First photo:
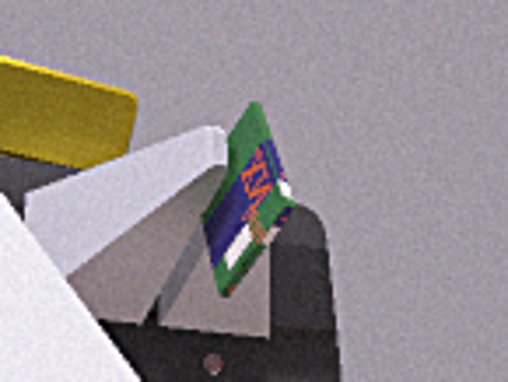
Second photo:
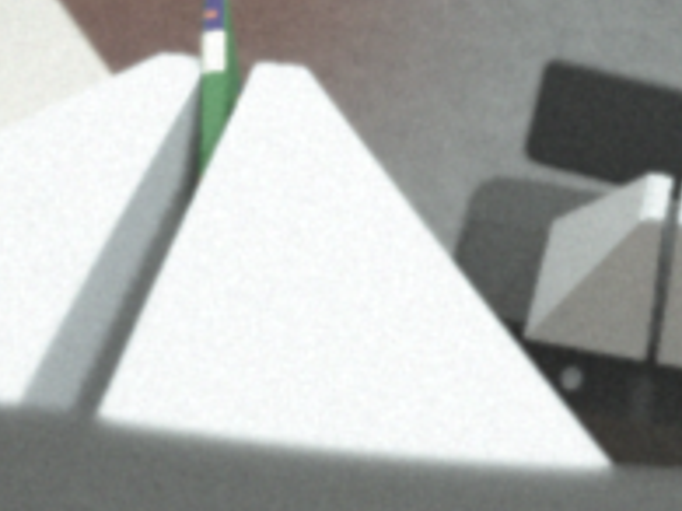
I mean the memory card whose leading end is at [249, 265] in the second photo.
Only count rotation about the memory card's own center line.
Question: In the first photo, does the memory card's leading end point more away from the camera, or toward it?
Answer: Toward
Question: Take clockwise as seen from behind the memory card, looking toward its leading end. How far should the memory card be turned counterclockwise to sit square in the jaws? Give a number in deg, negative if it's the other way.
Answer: -10
